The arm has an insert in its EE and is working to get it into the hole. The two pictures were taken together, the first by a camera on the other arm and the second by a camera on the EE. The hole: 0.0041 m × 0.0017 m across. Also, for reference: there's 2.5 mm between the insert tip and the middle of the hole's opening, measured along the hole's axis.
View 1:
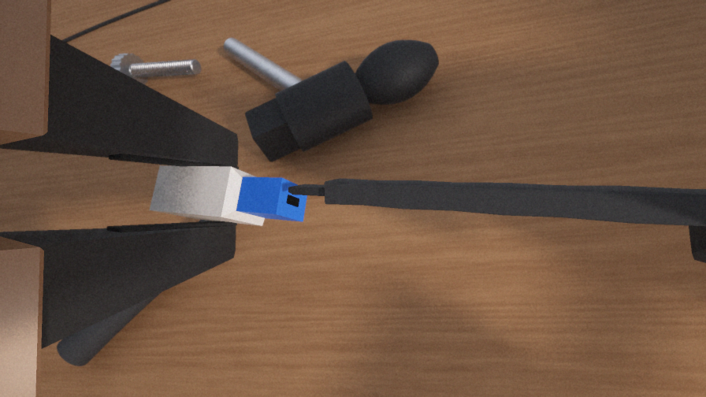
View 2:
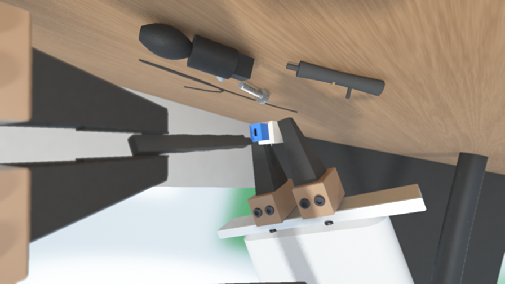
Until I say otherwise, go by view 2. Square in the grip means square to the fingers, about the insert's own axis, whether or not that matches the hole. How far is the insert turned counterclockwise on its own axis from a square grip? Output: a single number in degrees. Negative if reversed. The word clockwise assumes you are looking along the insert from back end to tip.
+26
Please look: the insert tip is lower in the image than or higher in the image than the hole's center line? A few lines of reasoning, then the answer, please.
Tip at (251, 141), hole at (255, 132)
Gap along the axis ≈ 2.5 mm
Pushed straight in, it lands at (254, 141)
Its miss has a component of 8.7 px down in the image
Scale that way ≈ 1.93 px/mm
Offset = 8.7 / 1.93 = 4.5 mm
Answer: Lower
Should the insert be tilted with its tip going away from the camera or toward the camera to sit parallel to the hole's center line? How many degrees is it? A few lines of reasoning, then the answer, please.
Tip at (251, 141)
50 mm back along its center line: (175, 143)
If it were straight, that would be at (175, 143)
The difference has a component of 0.1 px away from the camera
At about 2.08 px/mm, that's 0.1 / 2.08 = 0.0 mm
Its back end leans asin(0.0 / 50) = 0° that way
Answer: 0 degrees
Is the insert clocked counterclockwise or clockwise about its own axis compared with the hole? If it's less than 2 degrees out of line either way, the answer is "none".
Counterclockwise
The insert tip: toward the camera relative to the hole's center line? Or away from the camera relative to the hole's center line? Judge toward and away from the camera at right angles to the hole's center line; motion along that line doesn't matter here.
Away
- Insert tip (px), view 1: (292, 188)
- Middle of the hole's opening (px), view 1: (293, 200)
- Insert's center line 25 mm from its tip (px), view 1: (438, 195)
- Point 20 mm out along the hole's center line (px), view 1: (396, 207)
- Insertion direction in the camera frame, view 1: [-0.91, -0.05, 0.42]
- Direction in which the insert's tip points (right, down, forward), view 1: [-0.91, -0.05, 0.42]
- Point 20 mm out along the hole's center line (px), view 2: (233, 131)
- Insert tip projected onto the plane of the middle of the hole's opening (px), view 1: (280, 188)
